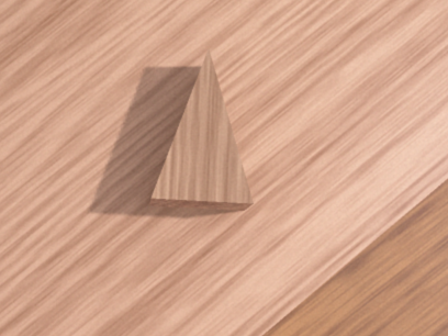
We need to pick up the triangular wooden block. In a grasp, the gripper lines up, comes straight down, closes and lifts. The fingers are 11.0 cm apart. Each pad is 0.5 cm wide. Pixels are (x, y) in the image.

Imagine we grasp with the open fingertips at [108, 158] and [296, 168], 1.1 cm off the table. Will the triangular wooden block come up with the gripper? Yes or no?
Yes
